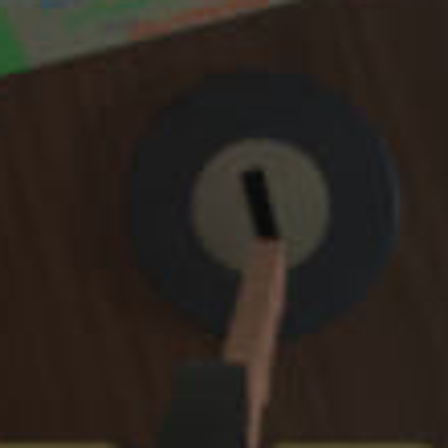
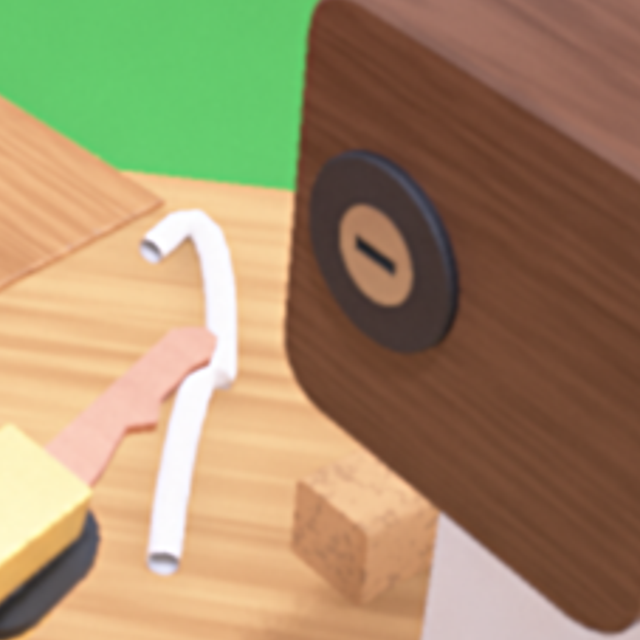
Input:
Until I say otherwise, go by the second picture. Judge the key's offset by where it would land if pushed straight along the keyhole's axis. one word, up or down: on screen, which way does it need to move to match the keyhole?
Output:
up
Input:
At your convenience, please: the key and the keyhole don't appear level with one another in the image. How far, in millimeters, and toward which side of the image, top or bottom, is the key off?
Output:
Toward the bottom, 1.0 mm
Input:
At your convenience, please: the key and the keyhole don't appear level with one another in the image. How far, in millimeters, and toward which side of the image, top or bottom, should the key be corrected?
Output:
Toward the top, 1.0 mm
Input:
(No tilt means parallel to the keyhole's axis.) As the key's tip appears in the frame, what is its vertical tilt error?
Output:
Tip tilted up
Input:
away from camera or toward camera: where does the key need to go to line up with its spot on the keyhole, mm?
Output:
away from camera, 2.2 mm
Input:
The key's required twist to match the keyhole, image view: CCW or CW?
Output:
CCW
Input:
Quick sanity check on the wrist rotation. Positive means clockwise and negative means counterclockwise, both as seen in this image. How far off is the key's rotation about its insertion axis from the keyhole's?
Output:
15°
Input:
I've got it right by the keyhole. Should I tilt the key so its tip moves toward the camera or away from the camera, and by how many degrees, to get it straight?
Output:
Tip toward the camera, 4°
